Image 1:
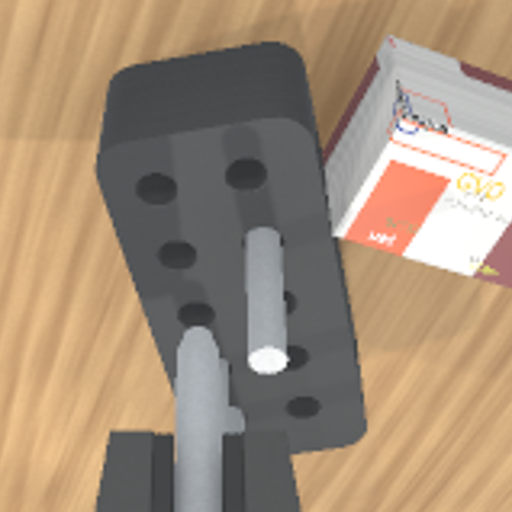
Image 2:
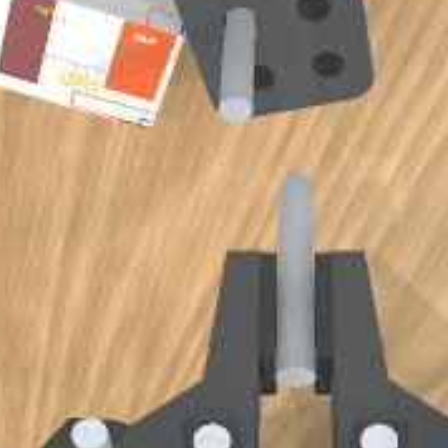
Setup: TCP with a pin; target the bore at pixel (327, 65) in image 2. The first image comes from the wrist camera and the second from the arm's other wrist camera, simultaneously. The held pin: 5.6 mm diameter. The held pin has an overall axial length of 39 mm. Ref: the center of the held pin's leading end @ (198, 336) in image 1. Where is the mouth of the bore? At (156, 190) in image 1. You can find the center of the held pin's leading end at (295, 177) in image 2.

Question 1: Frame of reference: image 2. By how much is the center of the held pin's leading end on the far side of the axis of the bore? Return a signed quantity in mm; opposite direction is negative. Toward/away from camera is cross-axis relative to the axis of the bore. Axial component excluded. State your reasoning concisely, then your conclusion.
Image 2: tip at (295, 177), bore at (327, 65)
Image 1: tip at (198, 336), bore at (156, 190)
Let g be the gap along the axis, d the offset away from image 2's camera, and s the offset to the right in image 2
s ≈ -6.9 mm
In image 2 it looks 18.6 mm out along the axis: 0.62 g + 0.79 d + 0.03 s = 18.6
In image 1 it looks 19.0 mm out along the axis: 0.63 g - 0.77 d + 0.1 s = 19.0
Solving: g = 30.8 mm, d = -0.4 mm
Answer: -0.4
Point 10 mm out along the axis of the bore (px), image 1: (153, 232)
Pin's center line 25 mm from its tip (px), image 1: (198, 487)
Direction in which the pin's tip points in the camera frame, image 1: [0.00, -0.58, 0.82]
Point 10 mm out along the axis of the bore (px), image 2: (330, 97)
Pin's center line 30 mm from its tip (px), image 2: (295, 323)
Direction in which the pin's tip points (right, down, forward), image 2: [0.00, -0.58, 0.82]
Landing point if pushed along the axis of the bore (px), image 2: (293, 65)
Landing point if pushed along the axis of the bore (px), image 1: (201, 190)
